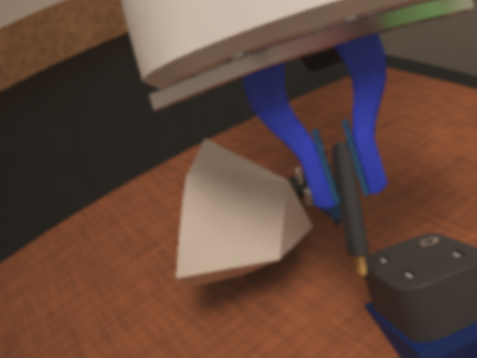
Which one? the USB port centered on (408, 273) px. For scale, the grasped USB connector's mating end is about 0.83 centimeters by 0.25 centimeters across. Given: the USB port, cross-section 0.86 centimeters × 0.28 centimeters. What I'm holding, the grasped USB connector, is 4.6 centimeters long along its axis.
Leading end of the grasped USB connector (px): (362, 273)
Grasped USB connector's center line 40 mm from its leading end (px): (342, 160)
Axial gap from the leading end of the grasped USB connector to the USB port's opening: 3 mm
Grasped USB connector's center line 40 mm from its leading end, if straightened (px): (330, 164)
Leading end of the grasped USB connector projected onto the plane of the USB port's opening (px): (364, 281)
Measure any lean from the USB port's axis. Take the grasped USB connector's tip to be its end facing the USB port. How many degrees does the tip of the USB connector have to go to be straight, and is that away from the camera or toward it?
9.3°, away from the camera
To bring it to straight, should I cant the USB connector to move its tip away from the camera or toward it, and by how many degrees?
Tip away from the camera, 9.3°
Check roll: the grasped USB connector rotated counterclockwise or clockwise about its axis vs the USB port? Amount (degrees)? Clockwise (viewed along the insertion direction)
Unclear from this view: probably between 6.0° clockwise and 32.0° counterclockwise. A closer look or another angle would help.
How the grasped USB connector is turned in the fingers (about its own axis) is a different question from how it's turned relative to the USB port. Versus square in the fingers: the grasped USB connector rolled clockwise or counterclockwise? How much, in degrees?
Can't tell exactly from this view: probably between 11.0° counterclockwise and 49.0° counterclockwise. I'd look again from closer, or from another side.
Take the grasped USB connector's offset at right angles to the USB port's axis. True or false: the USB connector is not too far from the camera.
False
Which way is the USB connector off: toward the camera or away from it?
Away from the camera, 5 mm.
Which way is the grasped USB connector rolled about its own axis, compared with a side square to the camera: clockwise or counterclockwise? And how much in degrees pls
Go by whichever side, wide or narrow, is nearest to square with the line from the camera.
Hard to tell from this view: probably between 7.0° clockwise and 31.0° counterclockwise. I'd look again from closer, or from another side.
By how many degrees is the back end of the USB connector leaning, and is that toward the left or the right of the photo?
5.8°, toward the right.
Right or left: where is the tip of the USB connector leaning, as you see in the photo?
left
